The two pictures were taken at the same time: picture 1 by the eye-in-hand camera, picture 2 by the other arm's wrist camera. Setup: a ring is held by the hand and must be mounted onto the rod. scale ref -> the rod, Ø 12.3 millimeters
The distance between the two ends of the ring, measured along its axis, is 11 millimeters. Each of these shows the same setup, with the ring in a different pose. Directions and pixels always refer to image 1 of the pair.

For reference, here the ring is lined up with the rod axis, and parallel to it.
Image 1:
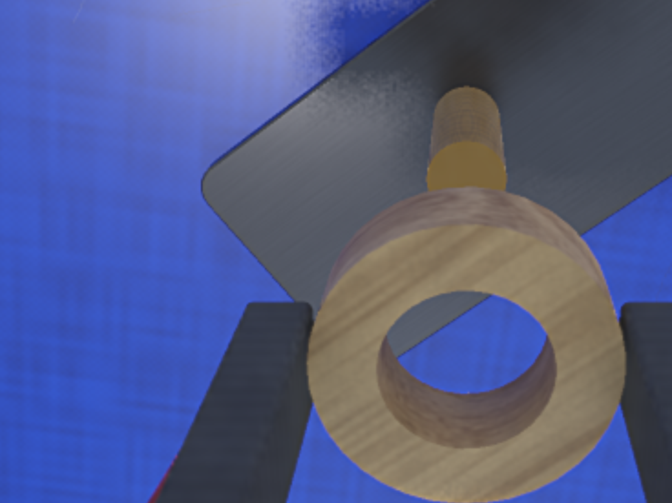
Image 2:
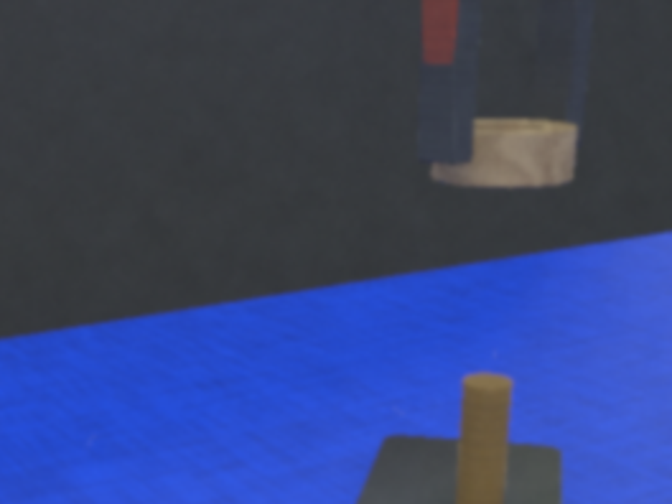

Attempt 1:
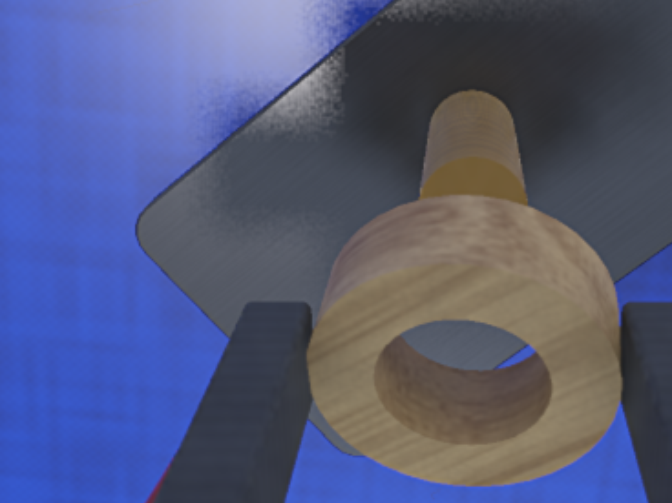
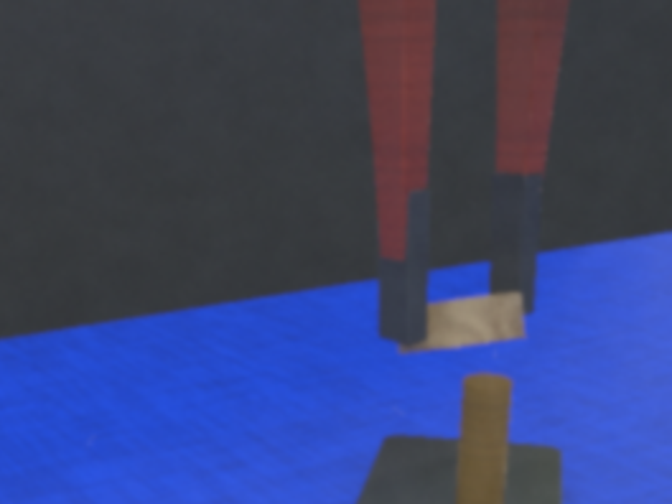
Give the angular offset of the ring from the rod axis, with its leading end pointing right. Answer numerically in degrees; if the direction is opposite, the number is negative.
5

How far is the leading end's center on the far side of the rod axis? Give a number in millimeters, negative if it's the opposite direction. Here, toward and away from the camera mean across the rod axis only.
9

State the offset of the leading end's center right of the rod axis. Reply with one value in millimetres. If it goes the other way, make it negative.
0
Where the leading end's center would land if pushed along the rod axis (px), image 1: (471,287)

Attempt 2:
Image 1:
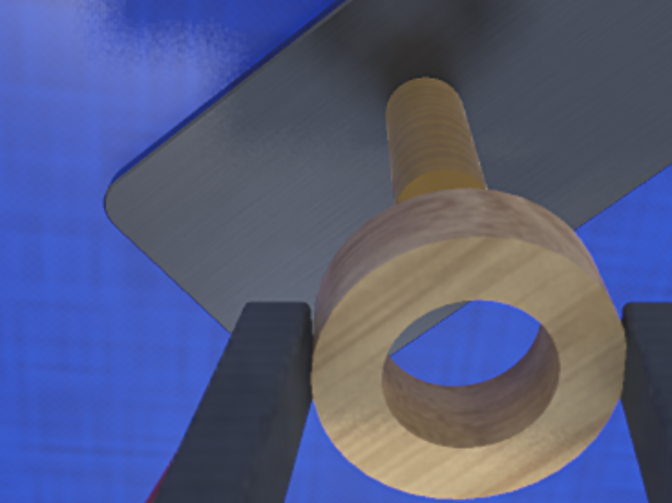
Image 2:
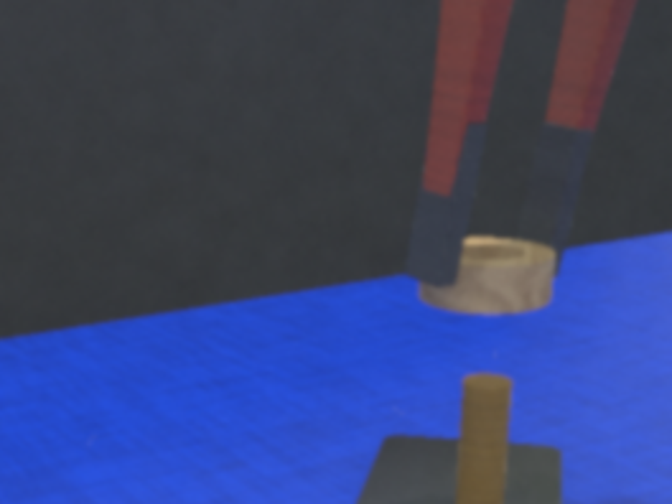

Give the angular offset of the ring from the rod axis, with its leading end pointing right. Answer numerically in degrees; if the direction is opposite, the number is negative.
0

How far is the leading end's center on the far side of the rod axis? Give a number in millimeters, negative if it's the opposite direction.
3
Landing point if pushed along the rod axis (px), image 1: (444,233)

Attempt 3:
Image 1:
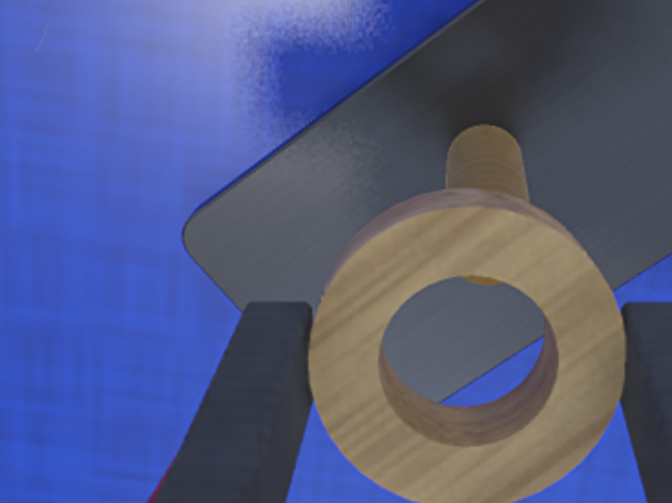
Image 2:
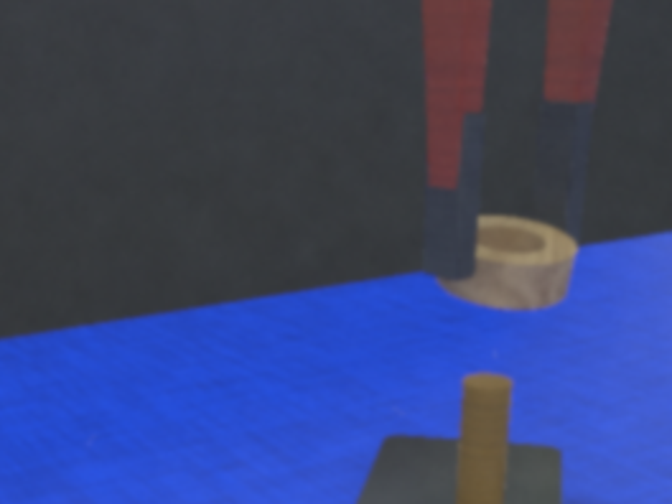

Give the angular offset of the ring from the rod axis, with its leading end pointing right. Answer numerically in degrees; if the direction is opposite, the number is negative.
-3

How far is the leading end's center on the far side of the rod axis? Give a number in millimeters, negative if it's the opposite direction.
1

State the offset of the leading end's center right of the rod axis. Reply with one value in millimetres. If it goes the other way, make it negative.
-3
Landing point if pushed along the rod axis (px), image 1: (463,247)

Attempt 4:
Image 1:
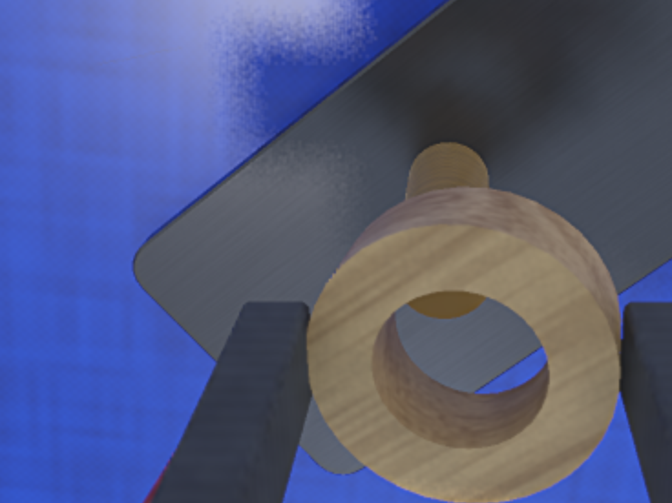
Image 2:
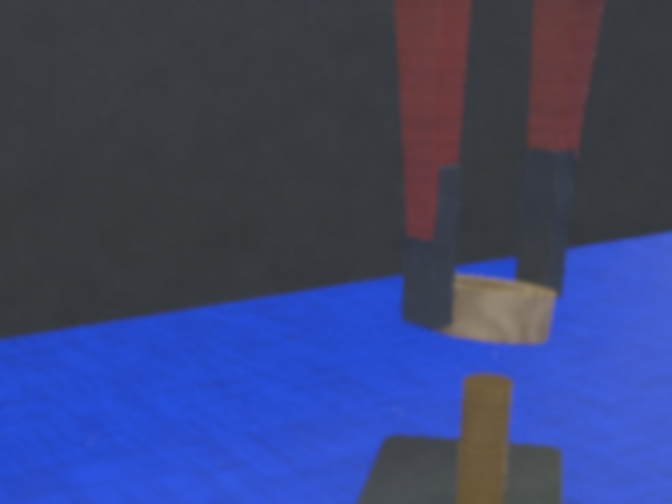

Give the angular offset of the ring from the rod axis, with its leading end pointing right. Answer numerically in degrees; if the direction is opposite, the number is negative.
9

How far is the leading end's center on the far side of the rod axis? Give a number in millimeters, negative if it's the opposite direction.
0

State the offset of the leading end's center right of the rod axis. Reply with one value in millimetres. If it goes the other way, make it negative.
4
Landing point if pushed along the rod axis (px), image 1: (474,272)

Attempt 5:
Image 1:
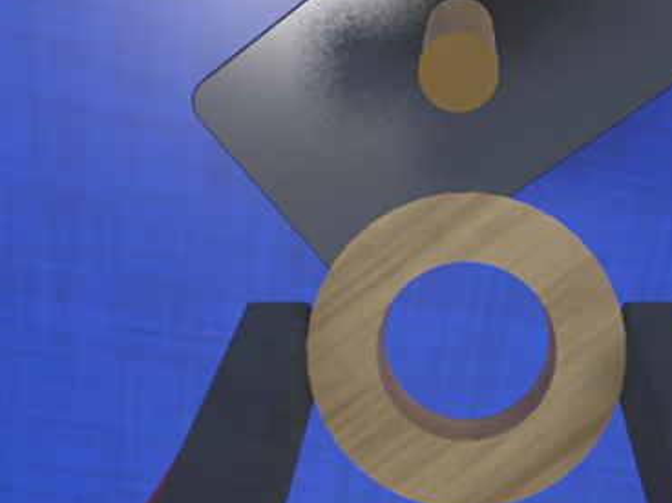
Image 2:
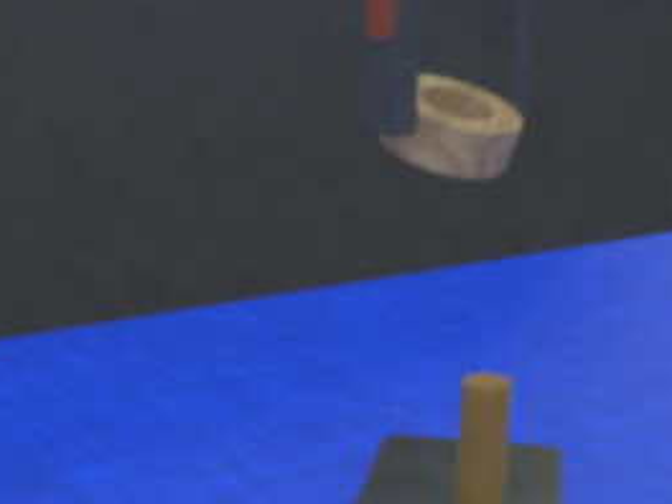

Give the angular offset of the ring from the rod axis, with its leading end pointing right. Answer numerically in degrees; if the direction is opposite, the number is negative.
0

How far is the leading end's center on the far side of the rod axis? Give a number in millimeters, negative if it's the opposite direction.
17

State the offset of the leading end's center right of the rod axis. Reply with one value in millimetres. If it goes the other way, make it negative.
1
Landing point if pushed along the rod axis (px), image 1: (466,181)
